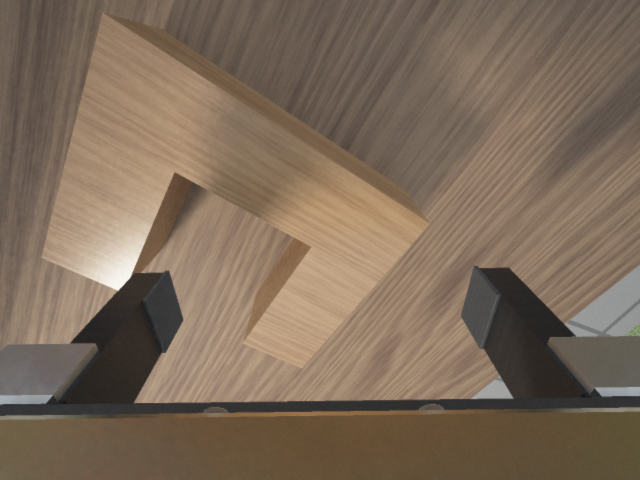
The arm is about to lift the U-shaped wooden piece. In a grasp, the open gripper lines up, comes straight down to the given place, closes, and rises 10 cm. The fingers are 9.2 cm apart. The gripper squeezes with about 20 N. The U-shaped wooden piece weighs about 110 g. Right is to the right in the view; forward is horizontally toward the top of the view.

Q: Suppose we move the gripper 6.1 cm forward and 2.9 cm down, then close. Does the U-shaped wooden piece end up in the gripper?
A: No
